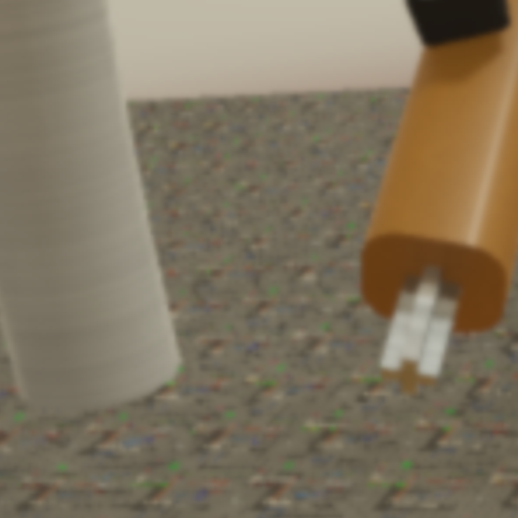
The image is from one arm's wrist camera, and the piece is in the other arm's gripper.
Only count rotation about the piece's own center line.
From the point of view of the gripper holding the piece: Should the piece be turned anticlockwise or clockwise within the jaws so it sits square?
Clockwise
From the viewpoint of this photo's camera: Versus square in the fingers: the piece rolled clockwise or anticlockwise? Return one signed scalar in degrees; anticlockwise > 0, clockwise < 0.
-18
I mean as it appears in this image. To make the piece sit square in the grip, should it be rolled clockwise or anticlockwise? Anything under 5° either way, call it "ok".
Anticlockwise
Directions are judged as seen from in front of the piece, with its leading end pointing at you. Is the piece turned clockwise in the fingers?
Yes
